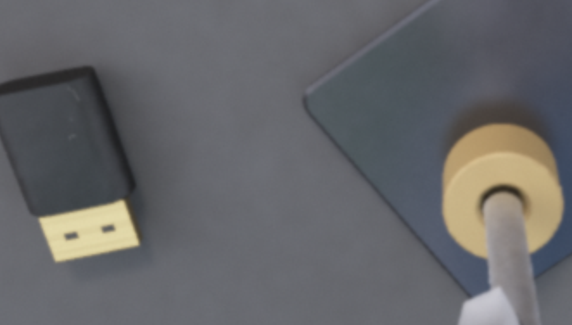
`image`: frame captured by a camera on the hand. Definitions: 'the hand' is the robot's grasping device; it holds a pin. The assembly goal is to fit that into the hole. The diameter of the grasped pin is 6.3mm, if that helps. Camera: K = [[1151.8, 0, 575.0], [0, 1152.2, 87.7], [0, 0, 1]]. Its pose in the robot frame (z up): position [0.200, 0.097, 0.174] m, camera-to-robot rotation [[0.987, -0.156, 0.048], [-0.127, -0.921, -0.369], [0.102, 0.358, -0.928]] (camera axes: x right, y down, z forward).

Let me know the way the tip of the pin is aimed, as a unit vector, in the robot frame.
[-0.01, 0.04, -1.00]
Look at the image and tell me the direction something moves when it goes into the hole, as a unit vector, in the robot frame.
[0.00, 0.00, -1.00]
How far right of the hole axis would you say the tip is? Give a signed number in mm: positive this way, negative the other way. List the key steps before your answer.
Tip at [502, 208], hole at [503, 208]
Gap along the axis ≈ 1.3 mm
Pushed straight in, it lands at [502, 204]
Its miss has a component of 1.0 px left
Scale that way ≈ 6.15 px/mm
Offset = 1.0 / 6.15 = 0.2 mm
So: -0.2
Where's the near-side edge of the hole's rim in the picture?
[501, 187]
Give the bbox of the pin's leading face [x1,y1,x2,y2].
[486, 194, 518, 221]
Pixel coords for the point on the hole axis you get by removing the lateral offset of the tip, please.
[503, 212]
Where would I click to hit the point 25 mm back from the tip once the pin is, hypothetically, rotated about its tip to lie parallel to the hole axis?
[510, 288]
